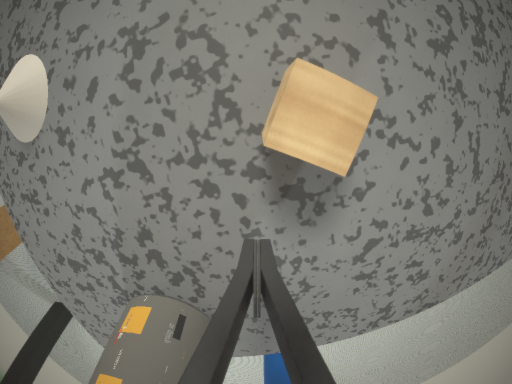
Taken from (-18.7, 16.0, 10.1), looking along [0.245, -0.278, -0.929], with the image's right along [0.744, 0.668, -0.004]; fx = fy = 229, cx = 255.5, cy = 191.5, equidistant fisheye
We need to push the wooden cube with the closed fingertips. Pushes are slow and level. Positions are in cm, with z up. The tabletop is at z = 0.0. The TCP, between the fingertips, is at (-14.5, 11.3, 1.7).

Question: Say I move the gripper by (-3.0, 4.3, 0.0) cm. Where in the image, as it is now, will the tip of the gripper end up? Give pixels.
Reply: (275, 133)

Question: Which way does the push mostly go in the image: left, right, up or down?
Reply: up

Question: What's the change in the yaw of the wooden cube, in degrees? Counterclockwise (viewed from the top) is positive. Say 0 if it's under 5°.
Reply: -24

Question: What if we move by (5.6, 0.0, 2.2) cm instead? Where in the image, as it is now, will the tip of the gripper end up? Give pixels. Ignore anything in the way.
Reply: (339, 331)
